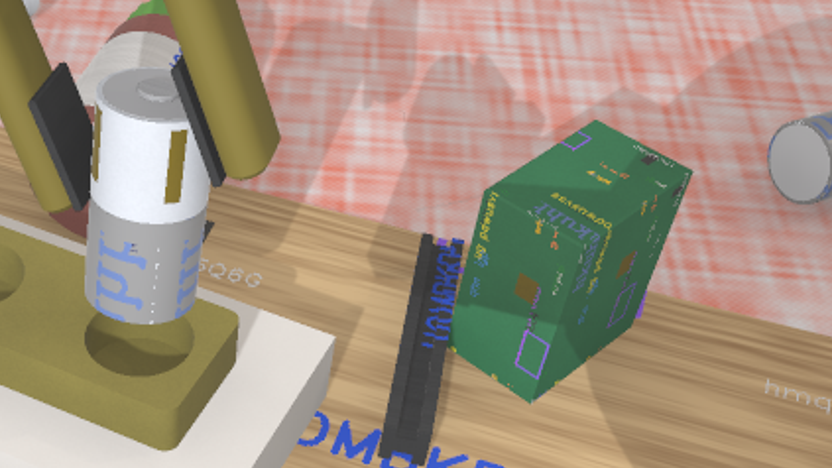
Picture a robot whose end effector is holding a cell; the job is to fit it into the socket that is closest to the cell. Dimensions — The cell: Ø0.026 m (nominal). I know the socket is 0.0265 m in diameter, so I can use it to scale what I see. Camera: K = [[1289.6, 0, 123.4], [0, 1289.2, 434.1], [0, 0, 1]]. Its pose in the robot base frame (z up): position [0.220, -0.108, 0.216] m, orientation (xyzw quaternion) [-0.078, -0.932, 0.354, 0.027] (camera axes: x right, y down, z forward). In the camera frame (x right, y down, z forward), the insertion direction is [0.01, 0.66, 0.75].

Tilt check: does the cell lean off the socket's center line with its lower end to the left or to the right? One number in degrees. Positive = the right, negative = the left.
-4

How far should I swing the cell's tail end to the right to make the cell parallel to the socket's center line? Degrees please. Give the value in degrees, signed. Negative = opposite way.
-4

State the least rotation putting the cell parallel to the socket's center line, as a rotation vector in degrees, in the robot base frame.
[-7, 5, 0]

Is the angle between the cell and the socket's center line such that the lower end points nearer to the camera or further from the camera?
Nearer

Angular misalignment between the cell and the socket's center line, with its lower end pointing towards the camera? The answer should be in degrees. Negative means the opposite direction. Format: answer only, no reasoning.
8

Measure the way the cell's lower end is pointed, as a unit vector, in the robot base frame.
[0.09, 0.12, -0.99]

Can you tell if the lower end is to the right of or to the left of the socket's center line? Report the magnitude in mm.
0 mm

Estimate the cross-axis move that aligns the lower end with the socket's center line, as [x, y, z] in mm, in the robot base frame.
[0.1, 0.0, 0.0]

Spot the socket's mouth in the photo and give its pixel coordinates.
[139, 337]

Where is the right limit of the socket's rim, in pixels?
[194, 337]

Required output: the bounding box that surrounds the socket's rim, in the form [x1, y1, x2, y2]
[84, 300, 194, 376]

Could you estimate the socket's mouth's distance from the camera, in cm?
31.2 cm

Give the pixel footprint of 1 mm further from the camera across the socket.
2.9

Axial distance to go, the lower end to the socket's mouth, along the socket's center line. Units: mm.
14 mm

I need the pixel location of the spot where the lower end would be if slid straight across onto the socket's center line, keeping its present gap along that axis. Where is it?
[139, 293]

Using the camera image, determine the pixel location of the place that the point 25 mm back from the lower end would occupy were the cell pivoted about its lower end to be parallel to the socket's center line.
[140, 207]

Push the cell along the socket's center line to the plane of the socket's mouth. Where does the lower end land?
[139, 337]
